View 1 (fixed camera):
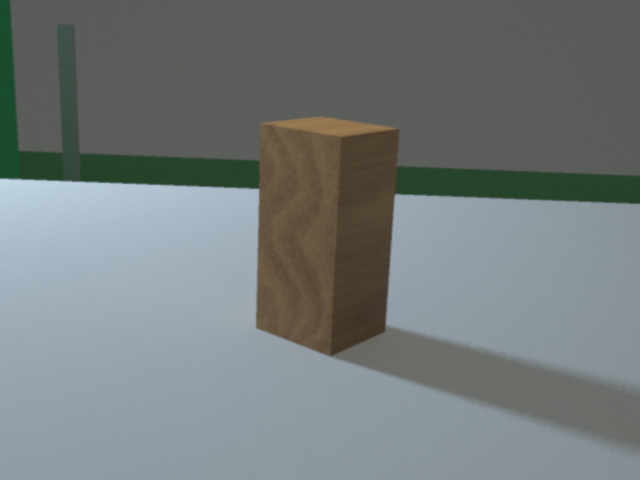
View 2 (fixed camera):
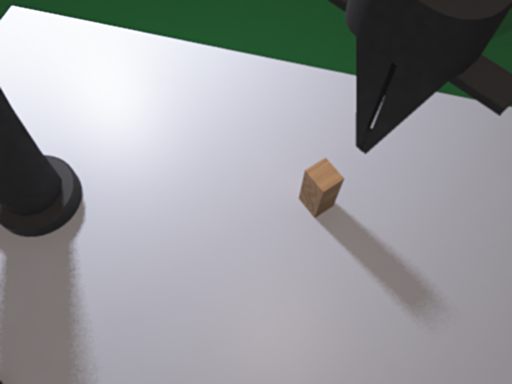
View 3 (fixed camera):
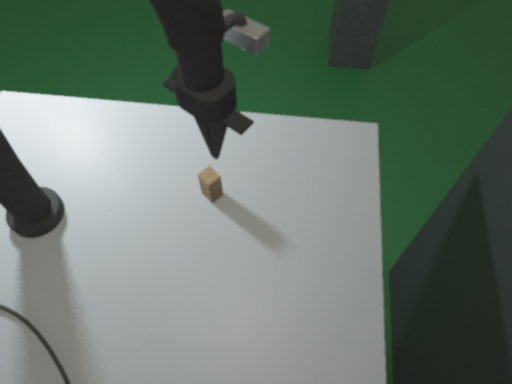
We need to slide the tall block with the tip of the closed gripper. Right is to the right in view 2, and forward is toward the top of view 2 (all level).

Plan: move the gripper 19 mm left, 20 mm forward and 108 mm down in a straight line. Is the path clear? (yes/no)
no
